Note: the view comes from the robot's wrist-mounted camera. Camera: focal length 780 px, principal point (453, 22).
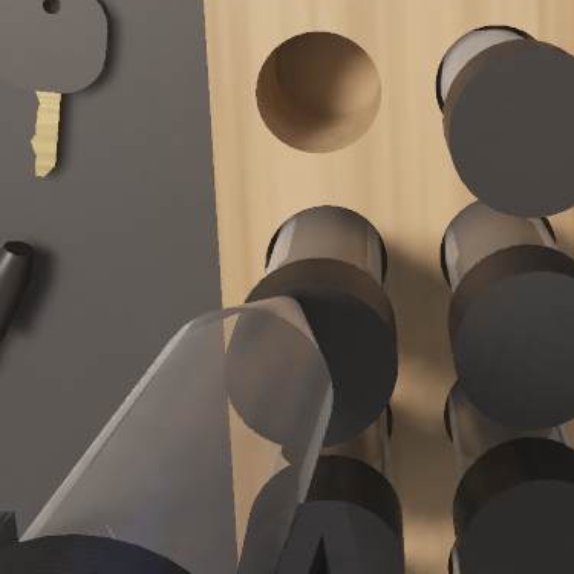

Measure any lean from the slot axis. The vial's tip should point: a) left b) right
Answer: a
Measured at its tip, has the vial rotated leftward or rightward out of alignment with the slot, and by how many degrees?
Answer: Rightward, 7°
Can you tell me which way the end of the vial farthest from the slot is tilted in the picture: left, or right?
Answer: Left
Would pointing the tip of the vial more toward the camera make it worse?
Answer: Yes
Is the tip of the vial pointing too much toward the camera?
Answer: Yes
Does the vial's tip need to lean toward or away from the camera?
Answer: It needs to lean away from the camera.
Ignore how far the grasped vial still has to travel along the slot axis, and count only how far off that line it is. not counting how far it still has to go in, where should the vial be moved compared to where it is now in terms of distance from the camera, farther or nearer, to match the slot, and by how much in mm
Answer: nearer, 25 mm
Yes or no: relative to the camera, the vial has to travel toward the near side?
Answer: Yes
